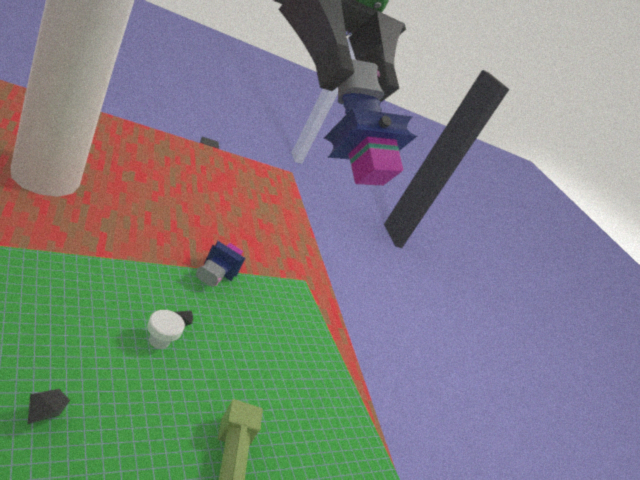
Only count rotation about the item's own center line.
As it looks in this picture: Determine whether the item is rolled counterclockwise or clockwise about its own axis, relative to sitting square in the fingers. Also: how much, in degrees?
10.3° counterclockwise
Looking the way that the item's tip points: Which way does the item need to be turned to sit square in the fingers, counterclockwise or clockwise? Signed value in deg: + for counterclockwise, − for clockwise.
10.3
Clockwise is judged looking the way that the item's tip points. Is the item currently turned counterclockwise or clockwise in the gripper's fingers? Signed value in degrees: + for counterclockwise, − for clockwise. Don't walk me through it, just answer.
-10.3
